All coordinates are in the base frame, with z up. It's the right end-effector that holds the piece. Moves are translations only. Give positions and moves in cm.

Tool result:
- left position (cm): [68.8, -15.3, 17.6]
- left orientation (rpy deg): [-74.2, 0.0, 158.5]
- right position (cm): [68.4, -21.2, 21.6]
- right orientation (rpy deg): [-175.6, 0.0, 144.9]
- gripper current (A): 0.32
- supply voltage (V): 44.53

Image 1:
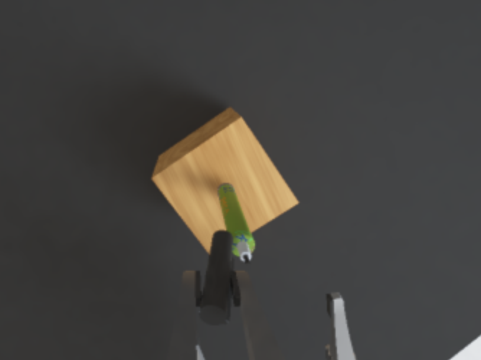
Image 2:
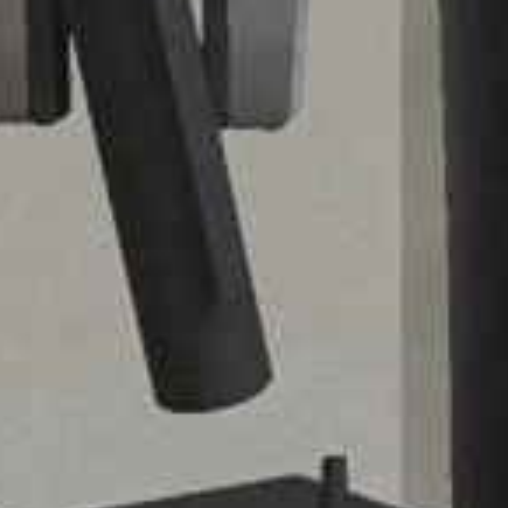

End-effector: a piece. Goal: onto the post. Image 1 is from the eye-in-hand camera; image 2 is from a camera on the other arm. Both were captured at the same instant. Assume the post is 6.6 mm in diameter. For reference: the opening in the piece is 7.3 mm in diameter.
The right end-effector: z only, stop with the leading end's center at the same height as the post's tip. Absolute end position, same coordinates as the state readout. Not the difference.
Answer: [68.4, -21.2, 21.5]
